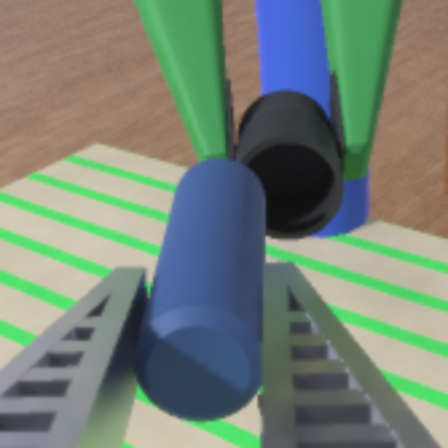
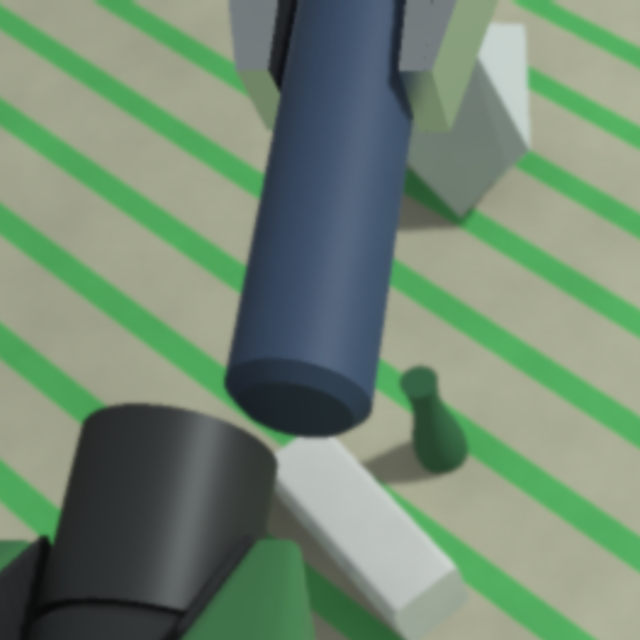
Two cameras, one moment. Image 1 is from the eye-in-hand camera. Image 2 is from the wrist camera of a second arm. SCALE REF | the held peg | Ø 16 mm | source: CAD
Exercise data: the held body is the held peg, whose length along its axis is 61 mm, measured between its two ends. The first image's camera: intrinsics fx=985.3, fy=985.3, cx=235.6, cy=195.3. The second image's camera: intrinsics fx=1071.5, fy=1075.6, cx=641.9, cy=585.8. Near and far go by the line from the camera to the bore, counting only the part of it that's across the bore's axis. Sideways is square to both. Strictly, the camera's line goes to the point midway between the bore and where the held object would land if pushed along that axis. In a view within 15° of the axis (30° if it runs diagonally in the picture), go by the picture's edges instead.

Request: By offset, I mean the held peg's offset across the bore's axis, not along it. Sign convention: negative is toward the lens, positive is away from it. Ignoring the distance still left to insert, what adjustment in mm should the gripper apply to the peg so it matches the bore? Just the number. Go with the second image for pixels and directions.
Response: 5.7
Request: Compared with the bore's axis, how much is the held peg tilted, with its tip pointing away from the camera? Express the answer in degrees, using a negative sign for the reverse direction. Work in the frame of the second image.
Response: 0.0
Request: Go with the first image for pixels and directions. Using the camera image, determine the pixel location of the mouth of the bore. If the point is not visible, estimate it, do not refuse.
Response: (288, 188)
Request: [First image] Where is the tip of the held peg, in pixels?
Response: (220, 198)
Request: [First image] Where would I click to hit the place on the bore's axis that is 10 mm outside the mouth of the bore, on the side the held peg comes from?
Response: (289, 208)
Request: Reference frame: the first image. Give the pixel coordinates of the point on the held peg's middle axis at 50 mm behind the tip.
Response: (203, 329)
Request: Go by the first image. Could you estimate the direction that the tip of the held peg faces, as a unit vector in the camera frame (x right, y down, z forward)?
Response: [0.03, -0.34, 0.94]
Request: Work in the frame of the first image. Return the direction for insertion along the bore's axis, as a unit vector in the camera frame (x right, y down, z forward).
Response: [0.03, -0.34, 0.94]
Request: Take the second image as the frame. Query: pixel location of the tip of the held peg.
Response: (296, 411)
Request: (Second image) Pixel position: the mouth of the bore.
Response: (182, 450)
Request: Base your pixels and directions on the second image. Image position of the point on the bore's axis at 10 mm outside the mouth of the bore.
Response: (199, 371)
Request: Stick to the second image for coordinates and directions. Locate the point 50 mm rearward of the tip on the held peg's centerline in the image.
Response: (354, 66)
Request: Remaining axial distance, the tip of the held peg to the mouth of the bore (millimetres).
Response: 4.8 mm
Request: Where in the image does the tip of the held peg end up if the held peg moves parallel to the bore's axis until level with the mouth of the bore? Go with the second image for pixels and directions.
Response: (290, 450)
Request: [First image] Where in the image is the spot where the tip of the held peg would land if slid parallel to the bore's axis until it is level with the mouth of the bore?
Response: (221, 189)
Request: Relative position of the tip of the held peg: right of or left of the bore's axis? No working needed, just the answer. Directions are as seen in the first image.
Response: left
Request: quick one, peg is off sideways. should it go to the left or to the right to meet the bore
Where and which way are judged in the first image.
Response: to the right
